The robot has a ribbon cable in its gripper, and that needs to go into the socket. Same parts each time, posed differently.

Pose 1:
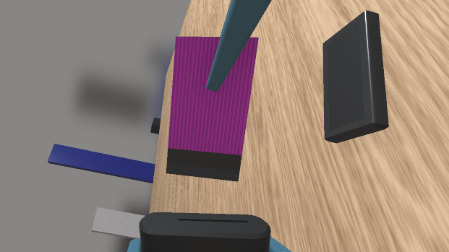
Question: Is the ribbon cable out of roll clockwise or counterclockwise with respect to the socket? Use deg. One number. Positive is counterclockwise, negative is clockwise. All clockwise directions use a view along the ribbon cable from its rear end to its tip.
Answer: -2
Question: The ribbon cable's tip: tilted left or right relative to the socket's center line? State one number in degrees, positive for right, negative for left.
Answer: -6
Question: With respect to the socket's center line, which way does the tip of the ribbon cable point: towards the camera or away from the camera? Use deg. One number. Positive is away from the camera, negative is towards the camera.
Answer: -7
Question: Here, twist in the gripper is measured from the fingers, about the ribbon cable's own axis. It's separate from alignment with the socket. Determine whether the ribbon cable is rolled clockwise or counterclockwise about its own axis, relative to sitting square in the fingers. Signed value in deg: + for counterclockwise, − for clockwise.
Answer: 0

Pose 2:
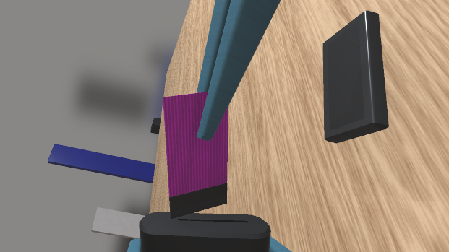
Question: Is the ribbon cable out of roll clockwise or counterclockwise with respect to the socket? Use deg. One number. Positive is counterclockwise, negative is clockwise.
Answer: 29
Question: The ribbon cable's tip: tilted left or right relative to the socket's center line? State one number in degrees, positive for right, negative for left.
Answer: 0
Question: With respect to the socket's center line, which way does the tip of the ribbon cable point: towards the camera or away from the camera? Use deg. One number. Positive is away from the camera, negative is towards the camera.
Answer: 0
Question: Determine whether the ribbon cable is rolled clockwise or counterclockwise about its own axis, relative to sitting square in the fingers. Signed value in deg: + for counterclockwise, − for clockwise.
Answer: -4

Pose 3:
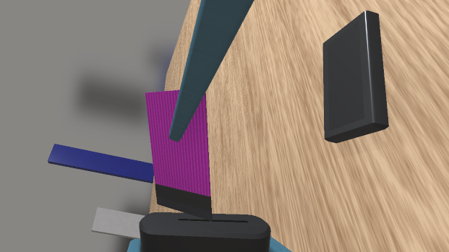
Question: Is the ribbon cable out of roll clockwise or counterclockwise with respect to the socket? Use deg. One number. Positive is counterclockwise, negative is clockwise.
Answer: -31
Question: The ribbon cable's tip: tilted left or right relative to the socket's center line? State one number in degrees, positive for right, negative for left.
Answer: 2
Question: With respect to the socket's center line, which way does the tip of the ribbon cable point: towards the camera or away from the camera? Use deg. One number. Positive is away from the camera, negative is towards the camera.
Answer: -3
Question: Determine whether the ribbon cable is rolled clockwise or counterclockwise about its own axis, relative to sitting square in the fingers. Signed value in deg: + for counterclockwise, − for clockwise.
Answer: -28

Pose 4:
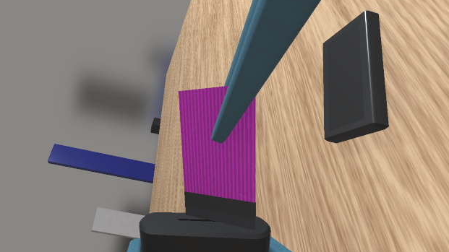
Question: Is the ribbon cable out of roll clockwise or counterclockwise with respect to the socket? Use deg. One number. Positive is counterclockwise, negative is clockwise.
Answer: -25
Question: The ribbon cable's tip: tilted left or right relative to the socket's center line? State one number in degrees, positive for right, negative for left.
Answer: 2
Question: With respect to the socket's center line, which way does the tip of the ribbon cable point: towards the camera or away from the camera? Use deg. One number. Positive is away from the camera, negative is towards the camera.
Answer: -7
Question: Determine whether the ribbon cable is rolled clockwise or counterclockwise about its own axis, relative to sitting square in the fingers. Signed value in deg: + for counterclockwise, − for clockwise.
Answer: -25

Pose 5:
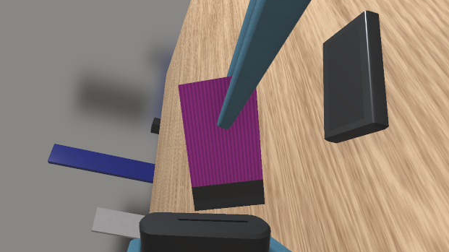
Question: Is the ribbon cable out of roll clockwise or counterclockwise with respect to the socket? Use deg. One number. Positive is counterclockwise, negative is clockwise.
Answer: 5
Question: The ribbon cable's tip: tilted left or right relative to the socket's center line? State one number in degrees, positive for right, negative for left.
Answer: 6
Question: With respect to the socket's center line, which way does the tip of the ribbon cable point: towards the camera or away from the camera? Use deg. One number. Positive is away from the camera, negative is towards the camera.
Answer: -6
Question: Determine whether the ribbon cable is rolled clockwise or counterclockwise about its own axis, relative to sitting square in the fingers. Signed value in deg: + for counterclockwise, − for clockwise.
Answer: 0

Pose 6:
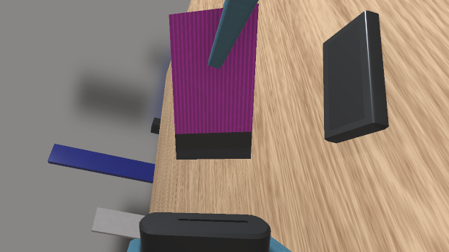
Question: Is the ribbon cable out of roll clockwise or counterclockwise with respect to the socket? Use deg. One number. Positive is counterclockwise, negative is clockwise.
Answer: 0
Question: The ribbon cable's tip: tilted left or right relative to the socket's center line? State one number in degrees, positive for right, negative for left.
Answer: 0
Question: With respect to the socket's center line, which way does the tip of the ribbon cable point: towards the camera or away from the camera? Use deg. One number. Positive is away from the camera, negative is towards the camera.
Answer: 0
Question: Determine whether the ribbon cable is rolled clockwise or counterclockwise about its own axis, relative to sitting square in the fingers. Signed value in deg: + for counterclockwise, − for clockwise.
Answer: 0

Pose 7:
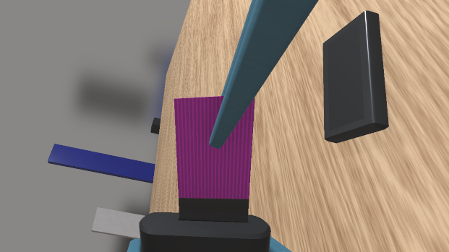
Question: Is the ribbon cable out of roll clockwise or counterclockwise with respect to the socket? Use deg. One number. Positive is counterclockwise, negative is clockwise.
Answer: 0
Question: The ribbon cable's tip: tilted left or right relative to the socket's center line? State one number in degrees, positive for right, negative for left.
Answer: 0
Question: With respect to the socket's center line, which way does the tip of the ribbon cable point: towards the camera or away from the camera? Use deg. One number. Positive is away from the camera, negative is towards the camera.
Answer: 0
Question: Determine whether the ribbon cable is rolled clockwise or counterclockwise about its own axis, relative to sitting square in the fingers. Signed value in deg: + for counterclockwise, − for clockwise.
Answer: 0

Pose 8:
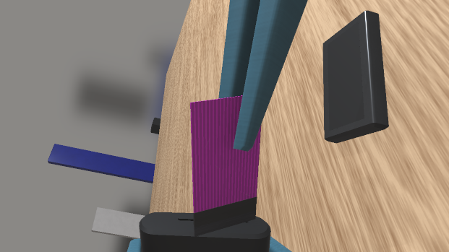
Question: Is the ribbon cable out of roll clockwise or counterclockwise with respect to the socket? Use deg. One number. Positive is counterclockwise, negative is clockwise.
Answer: 27
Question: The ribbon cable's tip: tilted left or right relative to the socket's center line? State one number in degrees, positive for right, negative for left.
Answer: 0
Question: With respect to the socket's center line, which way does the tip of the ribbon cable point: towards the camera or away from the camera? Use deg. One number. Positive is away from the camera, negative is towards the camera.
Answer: 0
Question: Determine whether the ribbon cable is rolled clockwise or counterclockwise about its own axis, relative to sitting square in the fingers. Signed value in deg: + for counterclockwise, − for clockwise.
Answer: -18
